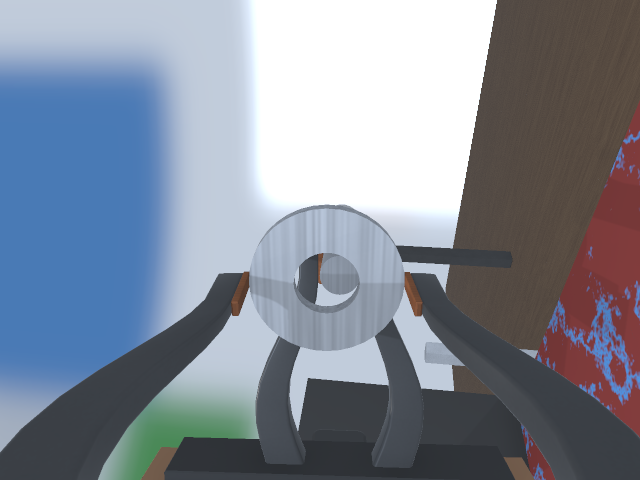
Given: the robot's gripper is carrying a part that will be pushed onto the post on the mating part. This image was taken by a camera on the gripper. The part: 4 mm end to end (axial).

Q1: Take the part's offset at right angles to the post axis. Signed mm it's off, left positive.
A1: 3.9 mm
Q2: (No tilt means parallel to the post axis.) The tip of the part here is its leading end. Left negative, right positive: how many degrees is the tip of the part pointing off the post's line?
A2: -3°
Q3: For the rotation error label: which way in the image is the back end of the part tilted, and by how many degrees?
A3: Right, 3°
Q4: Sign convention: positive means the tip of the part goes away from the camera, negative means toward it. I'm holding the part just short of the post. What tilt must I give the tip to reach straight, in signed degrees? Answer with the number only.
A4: 8
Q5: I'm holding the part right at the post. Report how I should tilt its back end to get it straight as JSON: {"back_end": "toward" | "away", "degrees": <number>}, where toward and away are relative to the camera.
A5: {"back_end": "toward", "degrees": 8}
